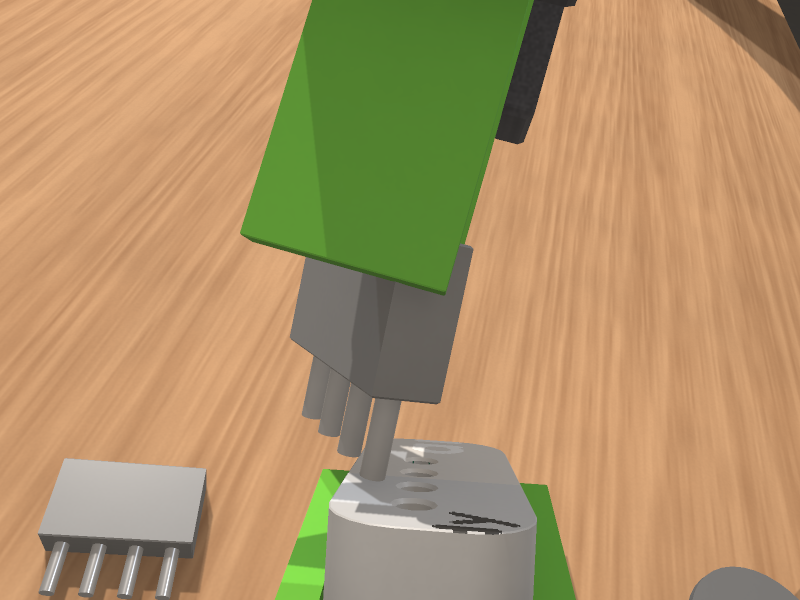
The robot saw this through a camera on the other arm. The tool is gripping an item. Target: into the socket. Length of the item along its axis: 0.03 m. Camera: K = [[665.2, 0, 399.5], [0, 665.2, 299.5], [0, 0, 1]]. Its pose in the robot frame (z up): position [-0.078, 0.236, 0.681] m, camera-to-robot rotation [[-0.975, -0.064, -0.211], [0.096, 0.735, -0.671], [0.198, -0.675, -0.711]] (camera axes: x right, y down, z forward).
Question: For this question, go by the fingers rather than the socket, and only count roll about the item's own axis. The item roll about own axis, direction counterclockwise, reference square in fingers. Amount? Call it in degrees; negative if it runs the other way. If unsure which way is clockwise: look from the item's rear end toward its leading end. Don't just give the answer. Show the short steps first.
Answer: Across its leading end, its midline runs from (327, 442) to (349, 443)
Square in the fingers, that would run from (327, 440) to (349, 445)
So it's rolled about 31° counterclockwise
Answer: 31
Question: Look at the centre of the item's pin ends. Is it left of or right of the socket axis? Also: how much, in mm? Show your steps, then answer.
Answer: Leading end at (338, 442), socket at (418, 479)
Gap along the axis ≈ 2.8 mm
Pushed straight in, it lands at (337, 463)
Its miss has a component of 81.6 px left
Scale that way ≈ 7.54 px/mm
Offset = 81.6 / 7.54 = 10.8 mm
Answer: left, 10.8 mm
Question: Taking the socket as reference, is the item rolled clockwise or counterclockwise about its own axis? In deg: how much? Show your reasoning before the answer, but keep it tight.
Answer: Across its leading end, its midline runs from (327, 442) to (349, 443)
Matched to the socket, that would run from (327, 440) to (349, 445)
So it's rolled about 30° counterclockwise
Answer: counterclockwise, 30°
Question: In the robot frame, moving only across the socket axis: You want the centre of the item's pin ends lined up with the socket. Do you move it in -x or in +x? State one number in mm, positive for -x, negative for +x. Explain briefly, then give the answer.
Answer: Move right ≈ 10.8 mm, along [-0.98, 0.12, 0.14]
Move away from the camera ≈ -7.0 mm, along [-0.19, -0.64, -0.74]
x: 10.8 × -0.98 + -7.0 × -0.19 = -9.3 mm
Answer: 9.3
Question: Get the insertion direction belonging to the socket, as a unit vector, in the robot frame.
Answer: [0.00, 0.75, -0.66]
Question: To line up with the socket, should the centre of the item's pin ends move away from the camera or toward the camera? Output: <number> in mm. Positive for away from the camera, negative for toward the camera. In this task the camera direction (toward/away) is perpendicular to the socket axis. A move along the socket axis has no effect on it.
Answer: -7.0
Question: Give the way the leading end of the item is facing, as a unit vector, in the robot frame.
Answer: [0.12, 0.65, -0.75]
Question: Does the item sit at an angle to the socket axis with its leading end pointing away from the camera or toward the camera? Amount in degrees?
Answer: away, 6°
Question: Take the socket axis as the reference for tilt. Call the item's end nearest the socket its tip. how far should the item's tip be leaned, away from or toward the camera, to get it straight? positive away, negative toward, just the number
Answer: -6°
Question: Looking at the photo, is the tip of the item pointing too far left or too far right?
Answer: It's pointing too far left.
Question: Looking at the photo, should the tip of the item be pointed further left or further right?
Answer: It should be pointed further right.
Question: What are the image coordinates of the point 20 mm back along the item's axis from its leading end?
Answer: (367, 301)
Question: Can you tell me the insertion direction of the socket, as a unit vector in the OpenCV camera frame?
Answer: [-0.06, 1.00, -0.04]
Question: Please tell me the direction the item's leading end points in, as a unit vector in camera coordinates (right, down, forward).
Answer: [-0.21, 0.98, 0.06]
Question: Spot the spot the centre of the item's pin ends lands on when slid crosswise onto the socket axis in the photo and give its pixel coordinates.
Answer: (419, 457)
